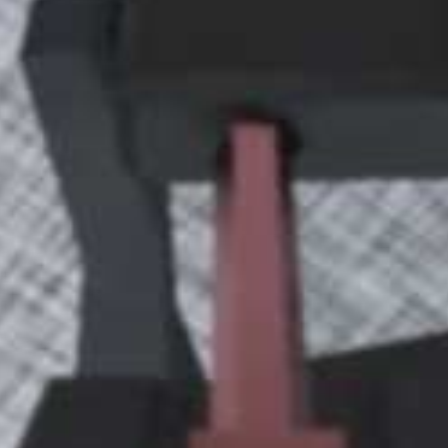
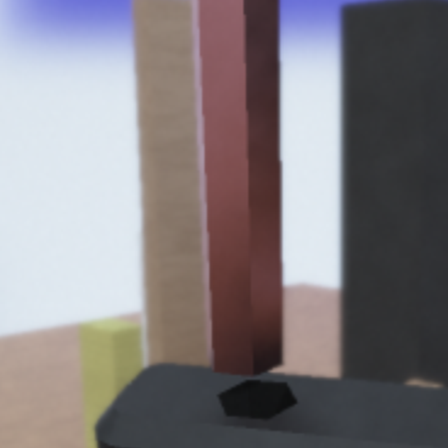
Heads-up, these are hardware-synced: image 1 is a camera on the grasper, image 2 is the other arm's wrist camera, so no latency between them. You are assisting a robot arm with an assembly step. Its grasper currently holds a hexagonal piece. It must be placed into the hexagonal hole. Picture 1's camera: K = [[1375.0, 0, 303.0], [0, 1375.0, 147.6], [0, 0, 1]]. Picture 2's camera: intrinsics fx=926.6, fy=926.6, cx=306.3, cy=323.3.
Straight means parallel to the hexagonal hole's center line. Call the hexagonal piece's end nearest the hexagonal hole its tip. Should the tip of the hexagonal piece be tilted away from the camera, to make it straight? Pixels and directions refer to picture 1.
No

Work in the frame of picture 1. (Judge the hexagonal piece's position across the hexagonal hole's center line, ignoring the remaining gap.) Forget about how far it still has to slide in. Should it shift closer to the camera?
No

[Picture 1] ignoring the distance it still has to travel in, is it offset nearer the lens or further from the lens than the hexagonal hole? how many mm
nearer the lens, 1.5 mm

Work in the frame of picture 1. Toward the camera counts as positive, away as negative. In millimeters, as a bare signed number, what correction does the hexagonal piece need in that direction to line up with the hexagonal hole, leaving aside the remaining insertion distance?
-1.5

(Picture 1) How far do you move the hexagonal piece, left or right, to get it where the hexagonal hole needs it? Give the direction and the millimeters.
1.4 mm right

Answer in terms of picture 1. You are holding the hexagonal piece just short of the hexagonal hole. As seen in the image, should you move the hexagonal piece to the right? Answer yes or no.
Yes
